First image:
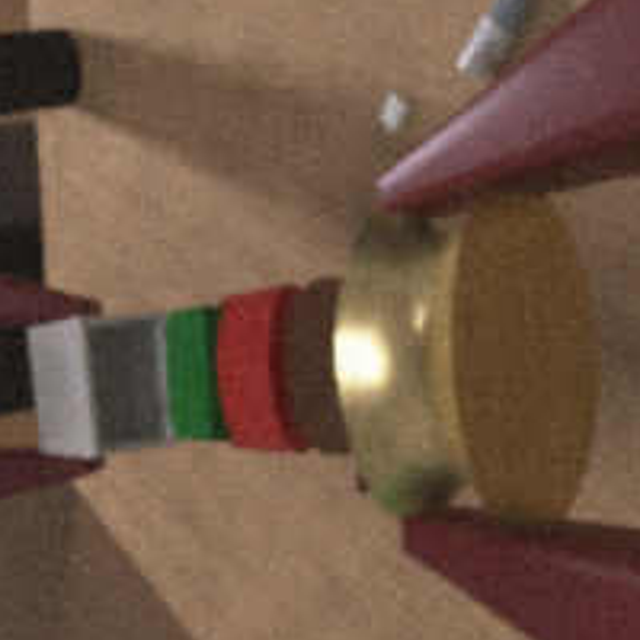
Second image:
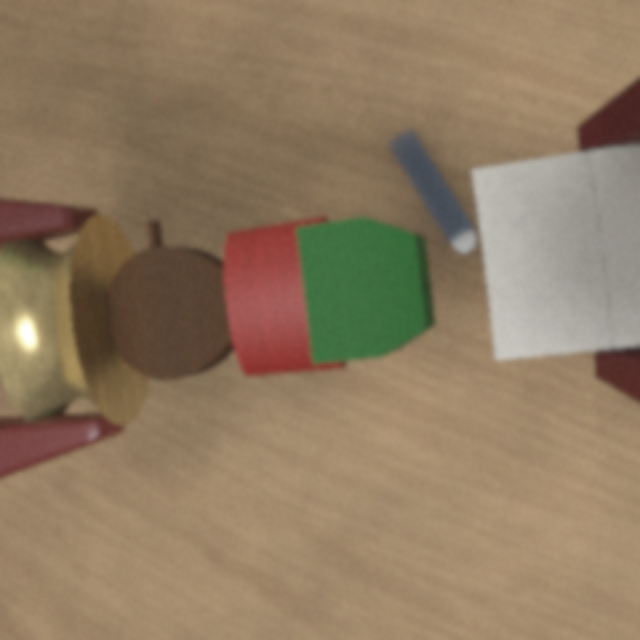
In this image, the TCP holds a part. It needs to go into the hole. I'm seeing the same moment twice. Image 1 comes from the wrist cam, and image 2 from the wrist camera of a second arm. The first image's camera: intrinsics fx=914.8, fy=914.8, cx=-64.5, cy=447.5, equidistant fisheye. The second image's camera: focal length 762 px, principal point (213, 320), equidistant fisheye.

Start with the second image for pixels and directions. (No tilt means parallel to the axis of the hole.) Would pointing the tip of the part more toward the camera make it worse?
No
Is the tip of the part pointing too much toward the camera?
No
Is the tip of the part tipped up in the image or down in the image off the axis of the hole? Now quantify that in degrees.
Down, 0.5 degrees
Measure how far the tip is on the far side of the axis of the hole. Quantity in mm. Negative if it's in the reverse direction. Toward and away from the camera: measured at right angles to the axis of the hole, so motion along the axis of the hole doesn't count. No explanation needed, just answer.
5.3
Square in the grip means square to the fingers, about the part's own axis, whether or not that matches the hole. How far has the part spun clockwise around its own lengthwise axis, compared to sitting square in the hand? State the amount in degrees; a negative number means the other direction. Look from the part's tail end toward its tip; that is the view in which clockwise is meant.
0.0
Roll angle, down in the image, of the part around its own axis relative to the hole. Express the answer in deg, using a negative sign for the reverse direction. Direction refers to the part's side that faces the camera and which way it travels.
2.6
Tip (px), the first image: (190, 374)
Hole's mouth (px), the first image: (131, 382)
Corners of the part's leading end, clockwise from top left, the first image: (163, 334), (211, 333), (216, 413), (169, 417)
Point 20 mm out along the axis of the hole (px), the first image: (191, 378)
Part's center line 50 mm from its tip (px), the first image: (377, 364)
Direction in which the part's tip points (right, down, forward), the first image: [-0.24, -0.04, 0.97]
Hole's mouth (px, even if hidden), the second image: (495, 267)
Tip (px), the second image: (426, 281)
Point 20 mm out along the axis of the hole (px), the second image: (367, 284)
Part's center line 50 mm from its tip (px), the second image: (149, 315)
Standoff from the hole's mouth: 12.0 mm
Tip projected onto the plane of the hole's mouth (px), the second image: (500, 271)
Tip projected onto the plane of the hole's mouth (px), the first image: (155, 377)
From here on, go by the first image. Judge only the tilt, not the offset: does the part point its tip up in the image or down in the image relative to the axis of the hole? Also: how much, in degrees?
Up, 0.4 degrees
